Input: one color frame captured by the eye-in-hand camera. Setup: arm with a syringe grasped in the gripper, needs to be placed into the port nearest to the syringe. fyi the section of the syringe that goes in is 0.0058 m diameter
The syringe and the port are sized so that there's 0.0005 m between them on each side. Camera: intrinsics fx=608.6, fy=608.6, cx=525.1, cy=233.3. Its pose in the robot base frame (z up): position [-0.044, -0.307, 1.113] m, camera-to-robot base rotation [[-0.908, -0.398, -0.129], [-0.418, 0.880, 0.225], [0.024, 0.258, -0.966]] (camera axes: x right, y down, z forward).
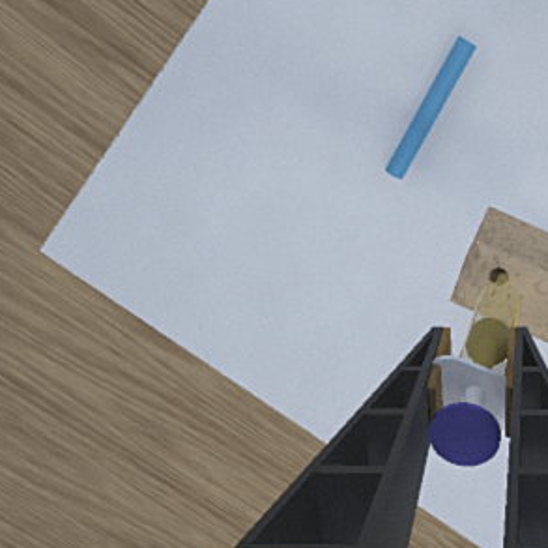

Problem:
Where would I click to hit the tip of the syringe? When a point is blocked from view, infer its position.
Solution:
[504, 279]
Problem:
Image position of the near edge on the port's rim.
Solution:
[500, 267]
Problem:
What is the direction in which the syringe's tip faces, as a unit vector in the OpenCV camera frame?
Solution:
[0.08, -0.35, 0.93]
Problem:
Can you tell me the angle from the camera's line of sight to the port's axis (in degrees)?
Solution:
24 degrees
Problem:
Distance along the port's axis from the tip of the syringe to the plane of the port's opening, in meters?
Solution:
0.0048 m
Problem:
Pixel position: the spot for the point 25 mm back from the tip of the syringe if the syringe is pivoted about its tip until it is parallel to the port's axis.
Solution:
[498, 314]
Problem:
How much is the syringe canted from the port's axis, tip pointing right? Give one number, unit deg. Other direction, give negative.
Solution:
2
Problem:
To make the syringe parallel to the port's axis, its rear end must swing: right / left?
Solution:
Right
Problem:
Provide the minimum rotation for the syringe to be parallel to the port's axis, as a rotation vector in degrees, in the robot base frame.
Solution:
[1, -2, 0]
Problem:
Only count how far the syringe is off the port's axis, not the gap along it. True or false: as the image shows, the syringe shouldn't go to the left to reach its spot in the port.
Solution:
False
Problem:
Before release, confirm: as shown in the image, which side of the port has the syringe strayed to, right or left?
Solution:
Right
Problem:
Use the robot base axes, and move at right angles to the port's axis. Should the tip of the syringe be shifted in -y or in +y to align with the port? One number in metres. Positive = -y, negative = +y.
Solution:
-0.0020
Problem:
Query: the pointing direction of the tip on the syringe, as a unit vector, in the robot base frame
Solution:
[-0.05, -0.13, -0.99]
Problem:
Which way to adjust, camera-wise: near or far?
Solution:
Far.
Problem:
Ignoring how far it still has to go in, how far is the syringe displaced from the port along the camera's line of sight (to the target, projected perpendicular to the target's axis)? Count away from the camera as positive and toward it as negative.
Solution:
-1.5 mm
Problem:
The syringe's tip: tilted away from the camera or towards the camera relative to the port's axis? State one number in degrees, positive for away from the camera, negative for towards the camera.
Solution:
-1
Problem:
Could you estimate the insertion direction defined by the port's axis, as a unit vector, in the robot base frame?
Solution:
[-0.02, -0.11, -0.99]
